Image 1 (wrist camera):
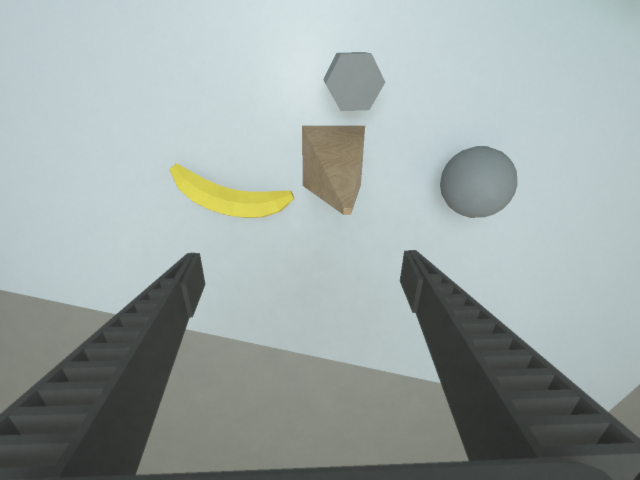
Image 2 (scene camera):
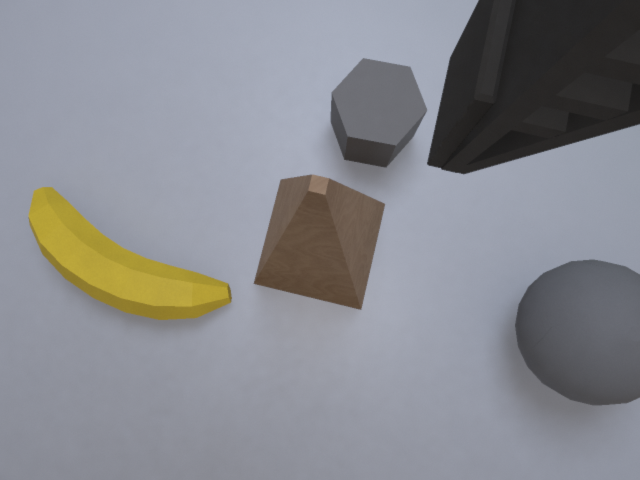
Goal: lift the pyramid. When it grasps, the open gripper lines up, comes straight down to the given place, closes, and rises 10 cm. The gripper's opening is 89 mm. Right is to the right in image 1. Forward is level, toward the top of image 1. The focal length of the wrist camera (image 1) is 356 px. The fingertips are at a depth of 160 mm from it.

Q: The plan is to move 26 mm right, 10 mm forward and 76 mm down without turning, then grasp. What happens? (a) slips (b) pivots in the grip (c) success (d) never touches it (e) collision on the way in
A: c

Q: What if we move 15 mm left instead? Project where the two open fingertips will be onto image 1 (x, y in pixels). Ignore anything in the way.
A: (169, 269) and (369, 266)

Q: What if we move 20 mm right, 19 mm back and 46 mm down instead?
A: (261, 250) and (411, 248)

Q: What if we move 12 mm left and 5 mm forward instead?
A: (172, 259) and (375, 256)

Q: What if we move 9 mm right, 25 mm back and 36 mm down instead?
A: (240, 269) and (396, 266)
